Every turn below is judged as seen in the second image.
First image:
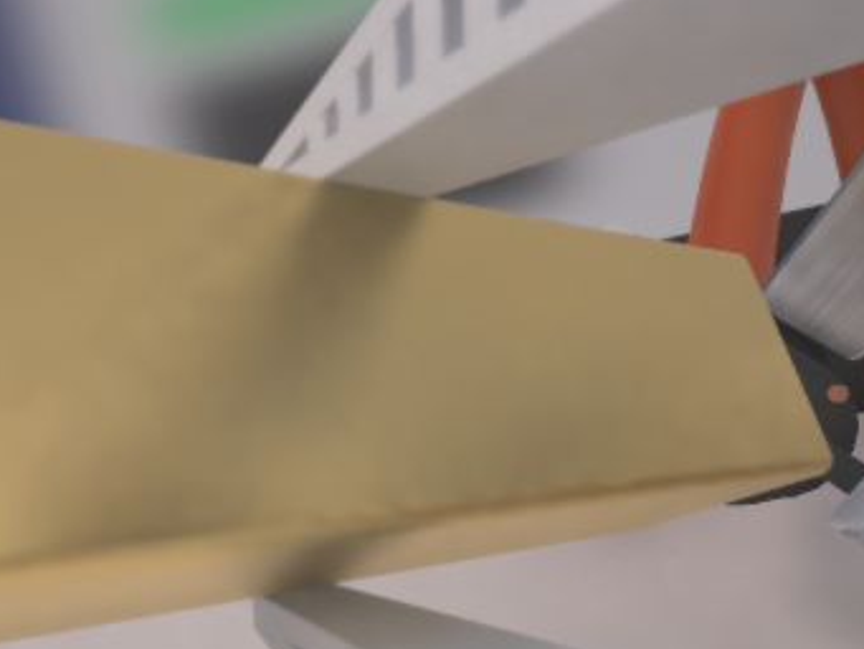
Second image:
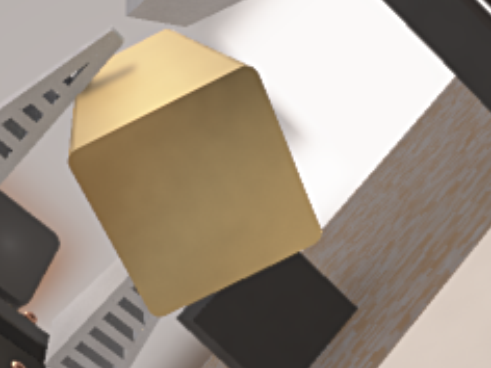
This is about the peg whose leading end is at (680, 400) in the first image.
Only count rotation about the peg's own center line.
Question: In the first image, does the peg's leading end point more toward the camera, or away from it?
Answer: Away
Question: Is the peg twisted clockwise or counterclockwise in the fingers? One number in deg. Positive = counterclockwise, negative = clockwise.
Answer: -21
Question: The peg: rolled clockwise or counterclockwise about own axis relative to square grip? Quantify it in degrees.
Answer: Clockwise, 21 deg
